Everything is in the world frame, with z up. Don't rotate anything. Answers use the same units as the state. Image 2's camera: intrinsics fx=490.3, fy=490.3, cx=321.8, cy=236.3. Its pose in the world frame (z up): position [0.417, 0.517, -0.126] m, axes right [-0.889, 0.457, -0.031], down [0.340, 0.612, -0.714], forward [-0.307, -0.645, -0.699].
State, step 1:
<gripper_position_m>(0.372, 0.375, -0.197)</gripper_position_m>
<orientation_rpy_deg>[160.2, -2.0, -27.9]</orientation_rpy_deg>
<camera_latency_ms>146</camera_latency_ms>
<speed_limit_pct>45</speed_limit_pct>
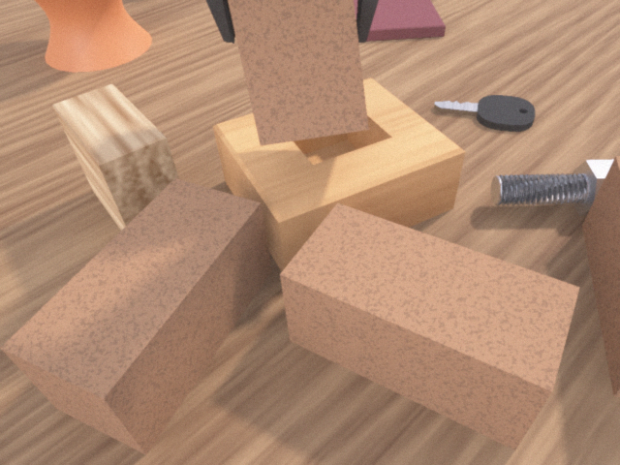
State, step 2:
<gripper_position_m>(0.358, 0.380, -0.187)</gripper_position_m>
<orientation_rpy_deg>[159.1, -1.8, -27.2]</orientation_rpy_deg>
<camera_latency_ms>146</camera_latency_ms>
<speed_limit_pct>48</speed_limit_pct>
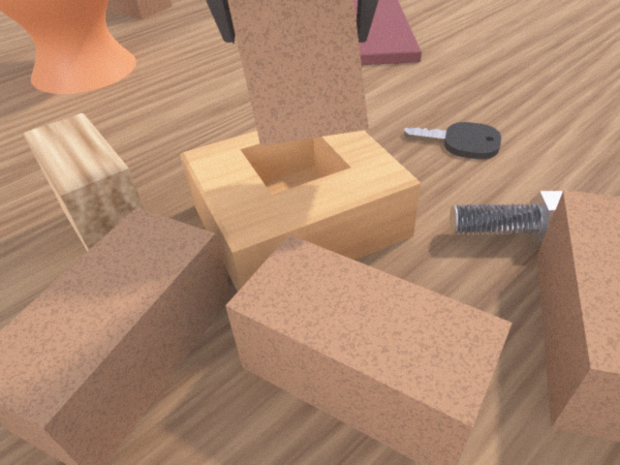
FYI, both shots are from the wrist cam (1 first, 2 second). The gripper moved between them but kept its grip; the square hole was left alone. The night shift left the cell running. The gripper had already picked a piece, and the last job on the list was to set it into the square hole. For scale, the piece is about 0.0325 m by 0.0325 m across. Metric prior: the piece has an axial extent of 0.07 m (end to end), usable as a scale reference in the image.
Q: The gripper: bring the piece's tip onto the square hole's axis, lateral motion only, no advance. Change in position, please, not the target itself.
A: (0.000, -0.022, 0.000)
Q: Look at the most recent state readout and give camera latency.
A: 146 ms
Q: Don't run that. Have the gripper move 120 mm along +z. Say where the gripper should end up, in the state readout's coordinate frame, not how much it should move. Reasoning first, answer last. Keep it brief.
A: Now at (0.358, 0.380, -0.187)
Move by (0.000, 0.000, 0.120)
x: 0.358 + 0.000 = 0.358
y: 0.380 + 0.000 = 0.380
z: -0.187 + 0.120 = -0.067
Final answer: (0.358, 0.380, -0.067)
